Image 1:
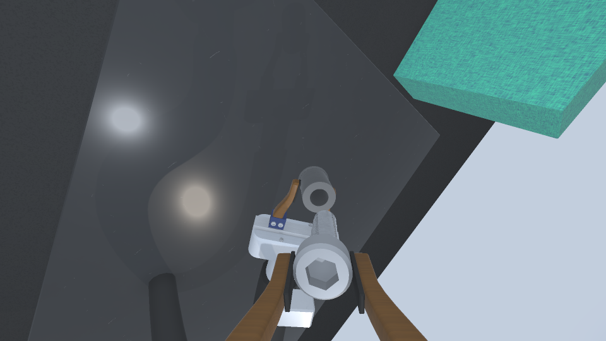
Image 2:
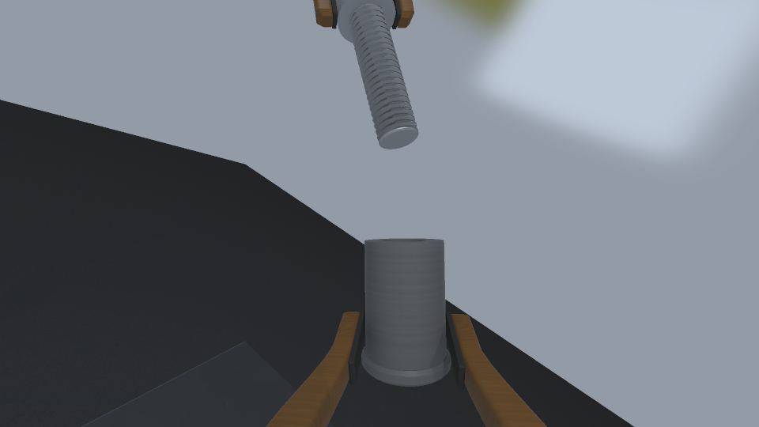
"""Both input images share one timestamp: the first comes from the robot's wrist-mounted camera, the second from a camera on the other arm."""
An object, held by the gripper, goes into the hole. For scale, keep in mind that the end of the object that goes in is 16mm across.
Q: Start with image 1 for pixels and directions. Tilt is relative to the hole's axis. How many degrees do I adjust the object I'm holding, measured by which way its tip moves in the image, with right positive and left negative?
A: -7°
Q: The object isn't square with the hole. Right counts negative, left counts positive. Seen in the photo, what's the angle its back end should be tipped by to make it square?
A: -7°
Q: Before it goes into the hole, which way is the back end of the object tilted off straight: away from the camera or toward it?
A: The back end is tilted 14° toward the camera.
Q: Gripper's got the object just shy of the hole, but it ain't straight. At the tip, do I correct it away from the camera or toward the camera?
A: Toward
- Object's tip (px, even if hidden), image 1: (324, 220)
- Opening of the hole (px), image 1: (319, 197)
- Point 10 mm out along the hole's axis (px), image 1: (320, 202)
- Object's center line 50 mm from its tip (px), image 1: (323, 253)
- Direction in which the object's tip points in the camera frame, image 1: [0.13, -0.10, 0.99]
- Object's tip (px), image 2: (399, 140)
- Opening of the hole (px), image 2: (403, 240)
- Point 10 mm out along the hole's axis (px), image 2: (403, 213)
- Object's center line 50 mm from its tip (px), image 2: (369, 31)
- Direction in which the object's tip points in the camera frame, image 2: [0.22, 0.95, -0.20]
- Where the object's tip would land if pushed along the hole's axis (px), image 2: (400, 240)
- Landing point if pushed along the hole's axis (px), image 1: (317, 198)
